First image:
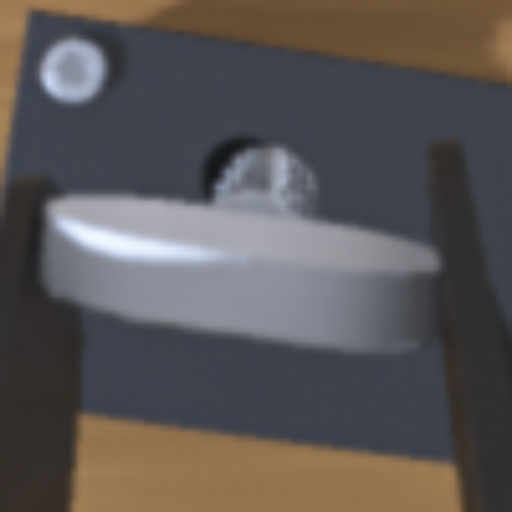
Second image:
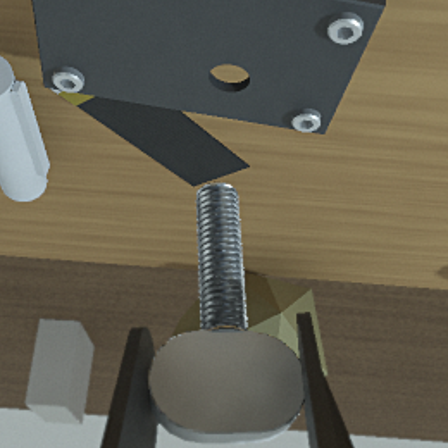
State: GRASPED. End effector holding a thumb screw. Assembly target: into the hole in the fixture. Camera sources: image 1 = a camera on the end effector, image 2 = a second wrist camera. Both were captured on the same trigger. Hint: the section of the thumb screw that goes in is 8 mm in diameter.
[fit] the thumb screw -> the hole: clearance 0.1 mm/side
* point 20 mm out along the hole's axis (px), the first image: (260, 172)
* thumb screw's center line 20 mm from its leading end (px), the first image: (257, 228)
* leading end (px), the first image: (269, 193)
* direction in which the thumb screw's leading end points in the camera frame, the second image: [-0.06, -0.89, 0.45]
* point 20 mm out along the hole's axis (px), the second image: (220, 165)
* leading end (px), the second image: (216, 194)
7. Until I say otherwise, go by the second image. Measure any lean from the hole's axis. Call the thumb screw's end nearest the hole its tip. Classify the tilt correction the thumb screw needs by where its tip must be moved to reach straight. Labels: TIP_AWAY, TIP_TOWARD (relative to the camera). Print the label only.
TIP_TOWARD
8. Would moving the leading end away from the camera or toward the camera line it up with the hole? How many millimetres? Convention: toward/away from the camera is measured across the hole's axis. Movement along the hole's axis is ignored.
2 mm away
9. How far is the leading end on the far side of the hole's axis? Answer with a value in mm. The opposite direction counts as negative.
-2
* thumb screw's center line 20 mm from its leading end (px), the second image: (221, 287)
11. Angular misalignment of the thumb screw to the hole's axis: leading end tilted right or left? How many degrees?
7.0° left
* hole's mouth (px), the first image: (243, 178)
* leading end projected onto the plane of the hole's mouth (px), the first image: (243, 198)
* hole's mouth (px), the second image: (229, 78)
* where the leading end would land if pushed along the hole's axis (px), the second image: (229, 72)
